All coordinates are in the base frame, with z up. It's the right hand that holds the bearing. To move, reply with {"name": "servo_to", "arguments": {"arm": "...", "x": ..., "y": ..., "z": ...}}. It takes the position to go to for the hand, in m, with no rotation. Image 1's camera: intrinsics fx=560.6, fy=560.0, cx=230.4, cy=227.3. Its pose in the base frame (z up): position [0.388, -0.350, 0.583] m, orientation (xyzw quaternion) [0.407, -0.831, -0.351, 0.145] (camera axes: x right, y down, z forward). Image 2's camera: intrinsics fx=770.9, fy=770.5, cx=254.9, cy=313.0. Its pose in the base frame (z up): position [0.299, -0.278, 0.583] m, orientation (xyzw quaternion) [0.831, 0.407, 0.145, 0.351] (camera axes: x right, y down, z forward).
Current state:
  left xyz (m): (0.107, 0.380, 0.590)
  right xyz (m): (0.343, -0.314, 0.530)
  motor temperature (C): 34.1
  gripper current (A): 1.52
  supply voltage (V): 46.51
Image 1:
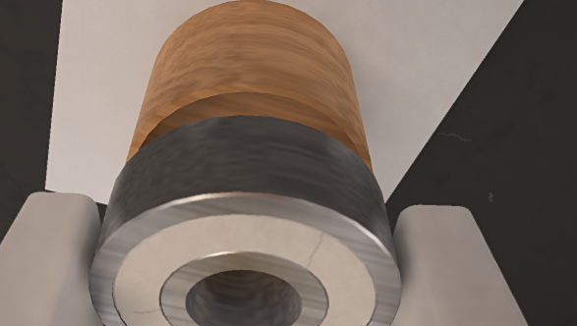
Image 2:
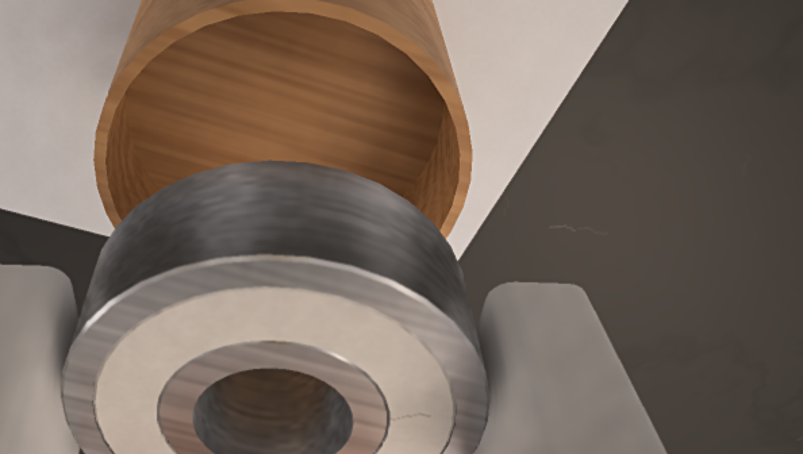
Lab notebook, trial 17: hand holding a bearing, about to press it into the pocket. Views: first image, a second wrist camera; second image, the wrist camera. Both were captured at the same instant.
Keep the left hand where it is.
{"name": "servo_to", "arguments": {"arm": "left", "x": 0.107, "y": 0.380, "z": 0.590}}
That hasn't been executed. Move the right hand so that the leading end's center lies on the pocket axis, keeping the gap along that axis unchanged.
{"name": "servo_to", "arguments": {"arm": "right", "x": 0.338, "y": -0.310, "z": 0.530}}
